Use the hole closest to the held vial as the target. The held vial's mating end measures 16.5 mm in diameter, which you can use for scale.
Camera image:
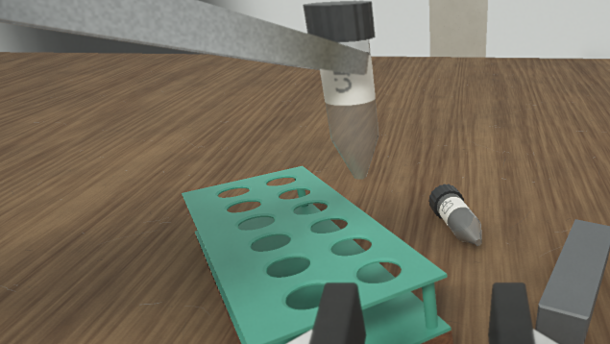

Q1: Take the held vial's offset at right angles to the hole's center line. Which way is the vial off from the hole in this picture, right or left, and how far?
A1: Left, 1.5 mm
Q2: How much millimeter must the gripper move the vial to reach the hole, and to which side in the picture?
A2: 1.5 mm to the right
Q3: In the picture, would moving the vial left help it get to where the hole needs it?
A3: No
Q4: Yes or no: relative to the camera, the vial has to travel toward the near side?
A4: Yes
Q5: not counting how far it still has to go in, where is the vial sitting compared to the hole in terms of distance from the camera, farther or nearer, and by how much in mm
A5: farther, 4.6 mm
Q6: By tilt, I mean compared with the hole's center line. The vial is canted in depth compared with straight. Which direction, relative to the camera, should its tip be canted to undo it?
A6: Toward the camera
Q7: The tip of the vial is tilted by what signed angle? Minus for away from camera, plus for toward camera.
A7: -3°
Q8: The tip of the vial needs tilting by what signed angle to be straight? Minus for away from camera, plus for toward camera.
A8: +3°
